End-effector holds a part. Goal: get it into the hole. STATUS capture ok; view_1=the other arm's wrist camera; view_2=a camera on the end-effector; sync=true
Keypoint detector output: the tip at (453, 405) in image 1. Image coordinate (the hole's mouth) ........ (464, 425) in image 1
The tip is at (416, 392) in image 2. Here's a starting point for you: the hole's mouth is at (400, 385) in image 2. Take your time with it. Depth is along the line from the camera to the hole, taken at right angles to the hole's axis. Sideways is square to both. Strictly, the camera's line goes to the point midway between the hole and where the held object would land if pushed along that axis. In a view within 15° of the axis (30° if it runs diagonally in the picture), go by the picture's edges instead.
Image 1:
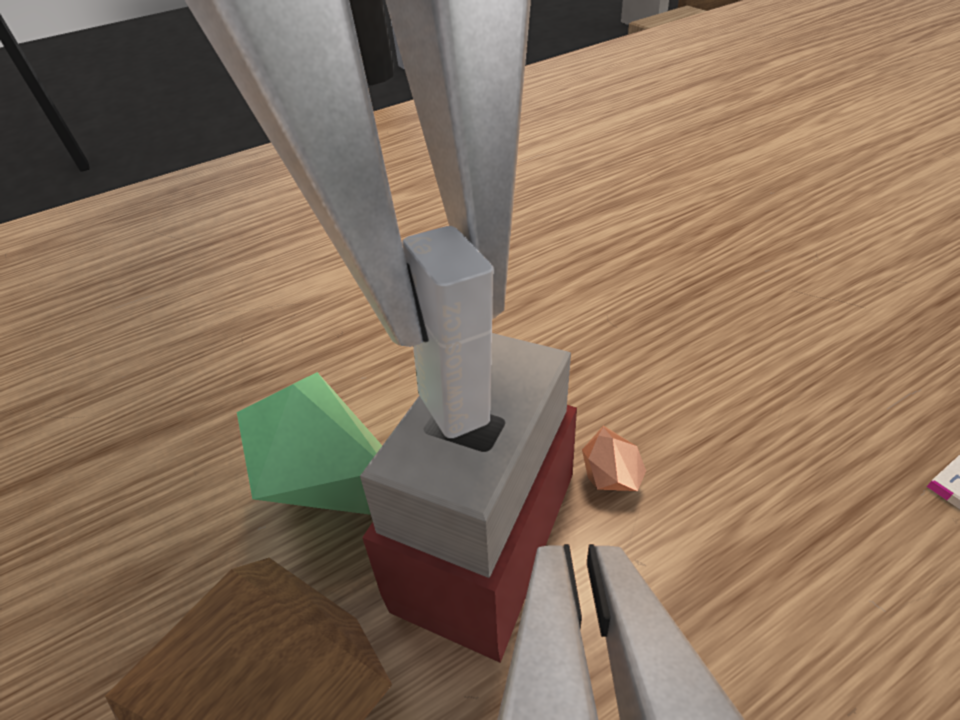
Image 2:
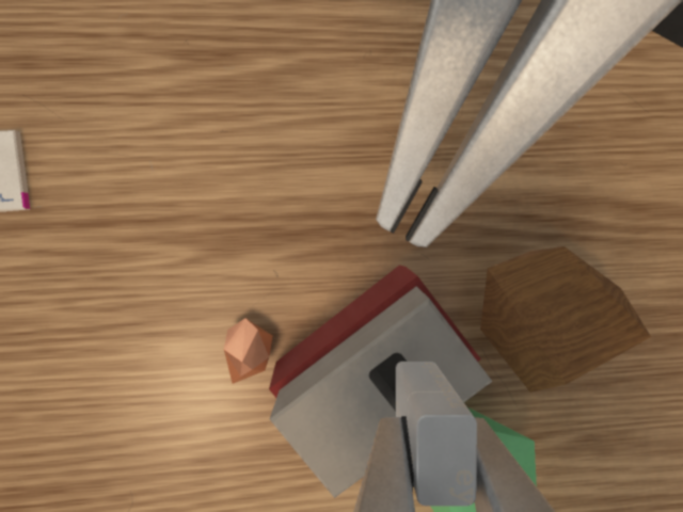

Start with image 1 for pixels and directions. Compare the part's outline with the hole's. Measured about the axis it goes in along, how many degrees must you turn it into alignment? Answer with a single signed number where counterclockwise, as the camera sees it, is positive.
+38 degrees

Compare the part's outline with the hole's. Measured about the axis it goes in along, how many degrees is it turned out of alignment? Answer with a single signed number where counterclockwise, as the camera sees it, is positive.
-38 degrees

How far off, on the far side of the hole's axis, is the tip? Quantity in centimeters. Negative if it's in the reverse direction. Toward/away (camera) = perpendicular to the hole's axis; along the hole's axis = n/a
-0.27

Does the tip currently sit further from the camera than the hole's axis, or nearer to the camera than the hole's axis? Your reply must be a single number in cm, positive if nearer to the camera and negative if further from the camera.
0.27

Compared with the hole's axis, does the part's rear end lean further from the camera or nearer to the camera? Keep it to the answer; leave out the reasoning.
nearer

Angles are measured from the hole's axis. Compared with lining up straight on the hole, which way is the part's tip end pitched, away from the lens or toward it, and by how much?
Away from the lens, 3°
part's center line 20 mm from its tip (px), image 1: (450, 343)
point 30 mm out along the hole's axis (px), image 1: (456, 333)
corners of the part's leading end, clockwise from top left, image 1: (415, 389), (458, 374), (493, 422), (447, 441)
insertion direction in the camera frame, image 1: [0.04, 0.75, 0.66]
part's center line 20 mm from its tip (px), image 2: (427, 418)
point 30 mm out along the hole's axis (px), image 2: (415, 428)
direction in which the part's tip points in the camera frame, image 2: [0.00, -0.04, 1.00]
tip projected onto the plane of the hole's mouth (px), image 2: (411, 380)
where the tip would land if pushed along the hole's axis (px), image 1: (456, 434)

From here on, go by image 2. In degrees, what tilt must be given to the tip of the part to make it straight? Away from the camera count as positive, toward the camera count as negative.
-4°

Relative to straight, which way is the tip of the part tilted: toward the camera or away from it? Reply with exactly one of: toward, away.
away
